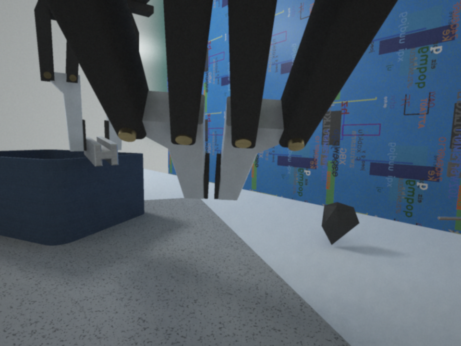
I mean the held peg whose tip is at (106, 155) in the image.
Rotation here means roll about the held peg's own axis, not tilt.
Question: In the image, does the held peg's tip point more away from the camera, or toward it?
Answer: toward
